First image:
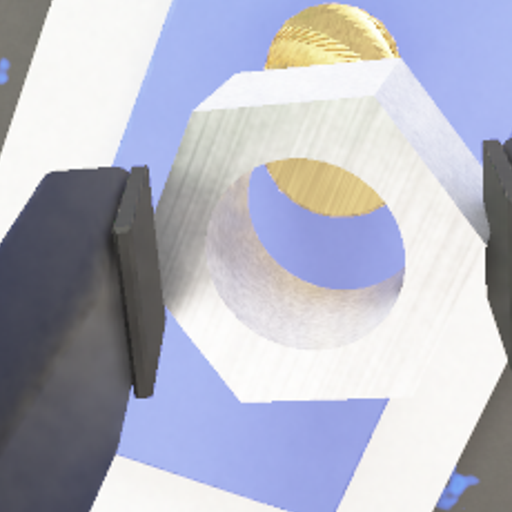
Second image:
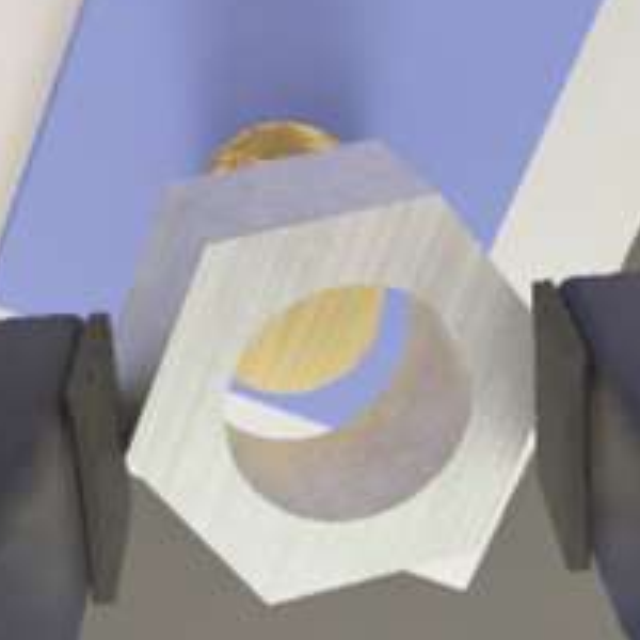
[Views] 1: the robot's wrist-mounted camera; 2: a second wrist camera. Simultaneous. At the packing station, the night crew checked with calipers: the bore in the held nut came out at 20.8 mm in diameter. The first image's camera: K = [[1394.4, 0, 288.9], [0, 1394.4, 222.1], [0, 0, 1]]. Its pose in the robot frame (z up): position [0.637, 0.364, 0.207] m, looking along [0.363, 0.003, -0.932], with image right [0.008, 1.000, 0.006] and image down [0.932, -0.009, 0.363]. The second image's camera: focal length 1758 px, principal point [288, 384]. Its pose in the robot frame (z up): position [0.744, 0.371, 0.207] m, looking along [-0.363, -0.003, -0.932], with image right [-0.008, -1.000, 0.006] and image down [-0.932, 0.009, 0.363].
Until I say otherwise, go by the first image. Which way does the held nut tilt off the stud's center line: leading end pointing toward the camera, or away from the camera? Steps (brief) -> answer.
Leading end at [337, 204]
10 mm back along its center line: [318, 233]
If it were straight, that would be at [340, 237]
The difference has a component of 5.2 px toward the camera
At about 8.76 px/mm, that's 5.2 / 8.76 = 0.6 mm
Its back end leans asin(0.6 / 10) = 3° that way, so its leading end points away from the camera
Answer: Away

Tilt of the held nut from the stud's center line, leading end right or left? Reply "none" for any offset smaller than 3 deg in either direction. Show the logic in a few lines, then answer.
Leading end at [337, 204]
10 mm back along its center line: [318, 233]
If it were straight, that would be at [340, 237]
The difference has a component of 21.7 px left
At about 9.44 px/mm, that's 21.7 / 9.44 = 2.3 mm
Its back end leans asin(2.3 / 10) = 13° that way, so its leading end points right
Answer: Right

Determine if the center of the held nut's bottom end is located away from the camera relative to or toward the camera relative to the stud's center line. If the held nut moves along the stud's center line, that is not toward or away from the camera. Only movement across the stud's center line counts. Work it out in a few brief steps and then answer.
The first image: leading end at [337, 204], stud at [342, 145]
The second image: leading end at [298, 331], stud at [285, 303]
Let g be the gap along the axis, d the offset away from the first image's camera, and s the offset to the right in the first image
s ≈ -1.4 mm
In the first image it looks 6.5 mm out along the axis: 0.31 g + 0.95 d + 0.01 s = 6.5
In the second image it looks 2.5 mm out along the axis: 0.32 g - 0.94 d + 0.11 s = 2.5
Solving: g = 14.5 mm, d = 2.1 mm
Answer: Away
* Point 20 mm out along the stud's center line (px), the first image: [349, 202]
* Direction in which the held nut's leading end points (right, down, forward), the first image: [0.23, -0.33, 0.92]
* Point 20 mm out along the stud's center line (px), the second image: [286, 377]
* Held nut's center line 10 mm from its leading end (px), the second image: [328, 373]
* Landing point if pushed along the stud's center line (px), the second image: [296, 281]
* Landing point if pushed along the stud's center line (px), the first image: [332, 162]
